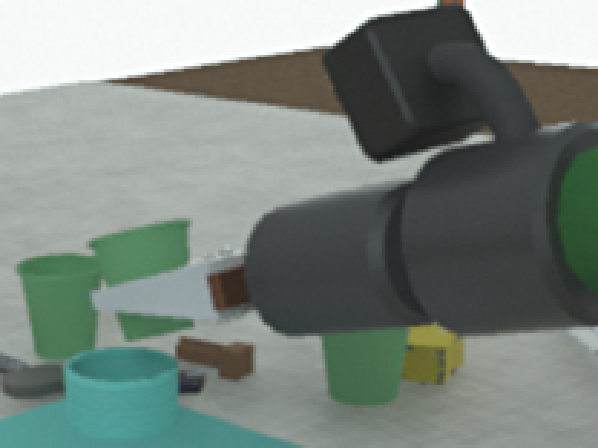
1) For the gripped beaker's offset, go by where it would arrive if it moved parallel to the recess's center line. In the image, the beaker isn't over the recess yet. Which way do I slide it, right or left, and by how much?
Left, 16.5 mm

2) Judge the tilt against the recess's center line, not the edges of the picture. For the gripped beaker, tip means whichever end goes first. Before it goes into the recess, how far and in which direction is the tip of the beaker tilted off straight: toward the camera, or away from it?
18.4° toward the camera

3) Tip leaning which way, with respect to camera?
Toward the camera.

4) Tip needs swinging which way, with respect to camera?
Away from the camera.

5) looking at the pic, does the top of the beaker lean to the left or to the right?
left

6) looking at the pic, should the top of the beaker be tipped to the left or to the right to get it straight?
right

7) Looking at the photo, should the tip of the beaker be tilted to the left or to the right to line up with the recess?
To the left.
